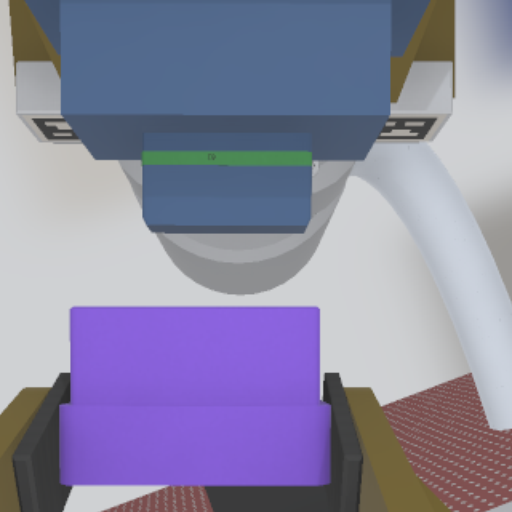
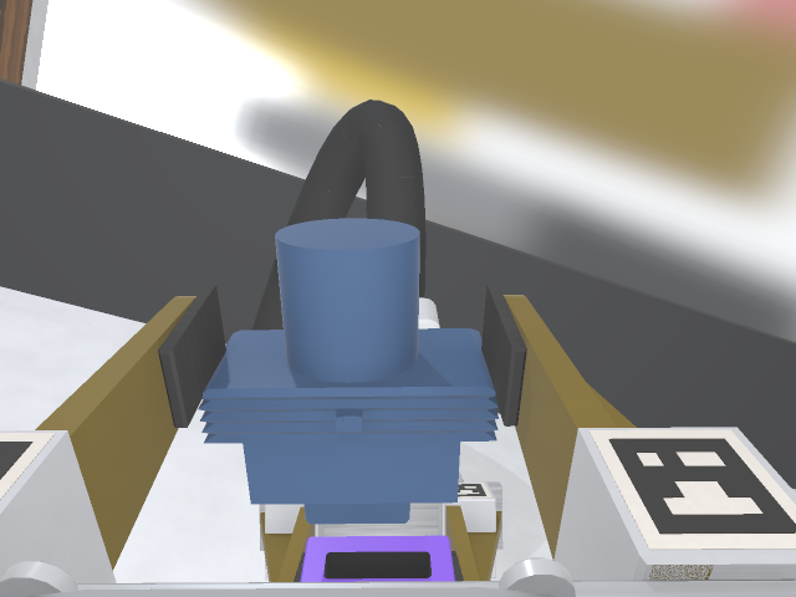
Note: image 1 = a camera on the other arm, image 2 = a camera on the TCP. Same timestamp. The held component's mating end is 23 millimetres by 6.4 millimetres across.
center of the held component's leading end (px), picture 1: (227, 229)
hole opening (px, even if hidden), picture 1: (198, 310)
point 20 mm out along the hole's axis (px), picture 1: (198, 172)
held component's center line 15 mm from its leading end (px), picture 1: (227, 120)
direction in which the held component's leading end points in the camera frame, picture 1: [0.00, 1.00, 0.04]
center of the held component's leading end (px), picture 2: (358, 513)
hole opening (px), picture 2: (377, 564)
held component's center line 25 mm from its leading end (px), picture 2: (354, 420)
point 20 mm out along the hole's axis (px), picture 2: (376, 495)
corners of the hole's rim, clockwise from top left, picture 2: (326, 552), (429, 551), (432, 578), (323, 578)
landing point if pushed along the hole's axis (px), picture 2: (359, 550)
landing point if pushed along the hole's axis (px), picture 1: (227, 308)
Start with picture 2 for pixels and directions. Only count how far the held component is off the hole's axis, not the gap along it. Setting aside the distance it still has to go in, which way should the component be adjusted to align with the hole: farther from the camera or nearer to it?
Nearer
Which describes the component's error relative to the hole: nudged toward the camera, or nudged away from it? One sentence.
It's nudged away from the camera.
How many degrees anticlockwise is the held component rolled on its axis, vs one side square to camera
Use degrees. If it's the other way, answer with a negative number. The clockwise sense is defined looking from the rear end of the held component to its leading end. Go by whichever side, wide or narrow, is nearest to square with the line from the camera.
-4
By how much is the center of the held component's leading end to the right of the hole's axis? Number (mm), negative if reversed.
-4.1
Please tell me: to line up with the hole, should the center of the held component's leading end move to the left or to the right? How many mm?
4.1 mm right
